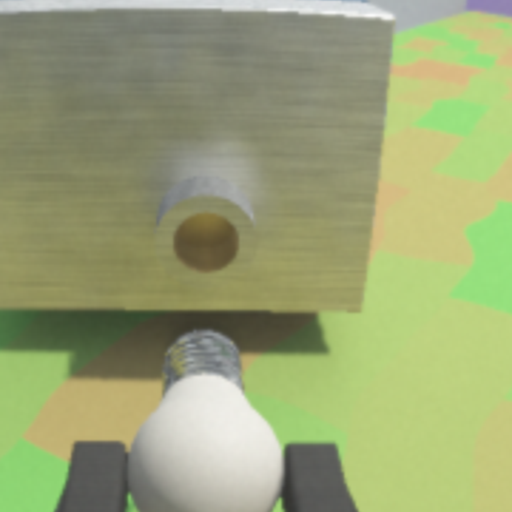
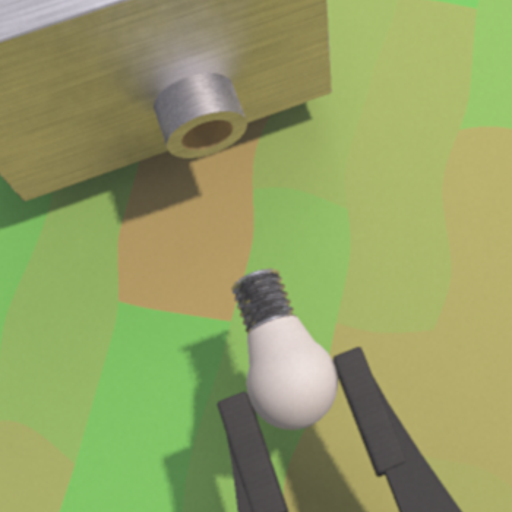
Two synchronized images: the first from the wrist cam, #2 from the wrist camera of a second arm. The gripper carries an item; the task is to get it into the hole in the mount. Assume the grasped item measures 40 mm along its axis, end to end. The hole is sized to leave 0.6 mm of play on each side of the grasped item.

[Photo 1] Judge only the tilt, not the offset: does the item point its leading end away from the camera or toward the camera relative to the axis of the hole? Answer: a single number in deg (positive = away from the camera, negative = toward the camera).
0
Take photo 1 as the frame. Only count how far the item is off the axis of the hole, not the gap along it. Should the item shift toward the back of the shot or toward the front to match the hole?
Toward the front
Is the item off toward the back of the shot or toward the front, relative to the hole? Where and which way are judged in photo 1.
Toward the back
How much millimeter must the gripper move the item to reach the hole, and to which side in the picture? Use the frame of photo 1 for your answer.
1 mm to the right
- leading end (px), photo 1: (202, 362)
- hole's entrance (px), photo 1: (206, 243)
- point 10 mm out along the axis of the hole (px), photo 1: (206, 262)
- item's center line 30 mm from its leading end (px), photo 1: (205, 476)
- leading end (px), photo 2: (255, 279)
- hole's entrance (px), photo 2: (207, 135)
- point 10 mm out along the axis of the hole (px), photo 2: (218, 165)
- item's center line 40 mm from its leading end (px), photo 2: (307, 425)
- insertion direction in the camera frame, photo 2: [-0.36, -0.84, 0.41]
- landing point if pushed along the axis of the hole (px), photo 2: (204, 141)
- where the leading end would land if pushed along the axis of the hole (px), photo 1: (200, 255)
